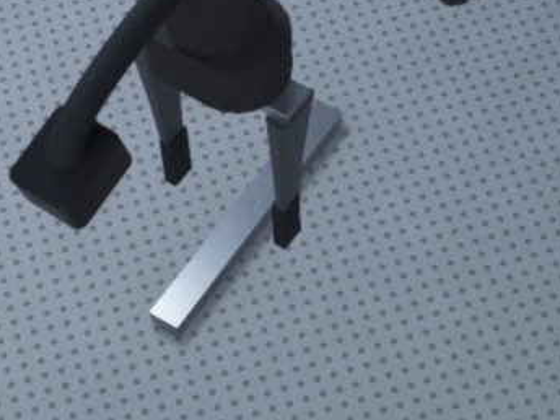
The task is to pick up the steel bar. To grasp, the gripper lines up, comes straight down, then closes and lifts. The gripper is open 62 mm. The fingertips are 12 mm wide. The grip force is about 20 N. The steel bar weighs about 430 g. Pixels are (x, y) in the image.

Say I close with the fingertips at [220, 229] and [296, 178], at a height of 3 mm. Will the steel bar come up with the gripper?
No
